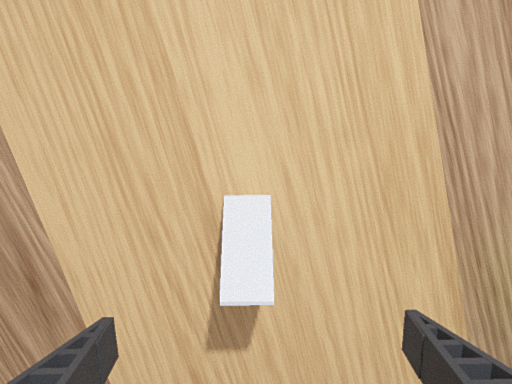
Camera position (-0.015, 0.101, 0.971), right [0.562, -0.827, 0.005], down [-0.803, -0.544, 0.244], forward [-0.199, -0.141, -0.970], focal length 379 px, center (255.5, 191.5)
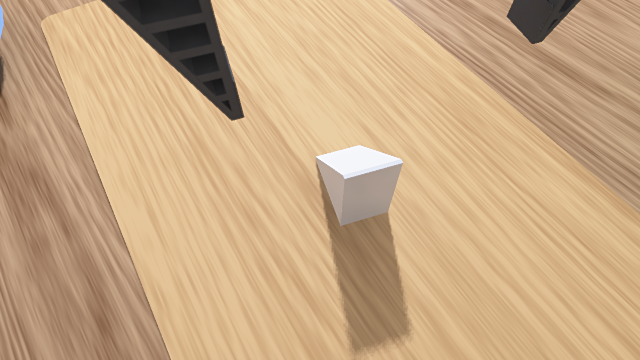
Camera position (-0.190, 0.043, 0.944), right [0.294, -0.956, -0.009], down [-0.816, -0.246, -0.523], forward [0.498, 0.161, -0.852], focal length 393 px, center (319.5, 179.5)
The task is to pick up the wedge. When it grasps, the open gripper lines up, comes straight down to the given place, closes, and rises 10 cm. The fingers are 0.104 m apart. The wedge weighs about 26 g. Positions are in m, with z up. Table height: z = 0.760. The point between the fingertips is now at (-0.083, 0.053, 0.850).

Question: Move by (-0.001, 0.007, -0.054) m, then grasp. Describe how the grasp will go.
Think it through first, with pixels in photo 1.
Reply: Open fingertips: (141, 264) and (349, 259)
Their height above the table: 0.036 m
Way in: clear.
The fingers overlap it by 0.002 m from their tips.
Width at the pads: 0.025 m
Once gripped, the pads press on it head-on.
Weight: about 26 g
Center of mass: (247, 251), 0.005 m horizontally from the middle of where it's gripped
The pads can hold that.
Answer: It's held firmly, and lifts cleanly.
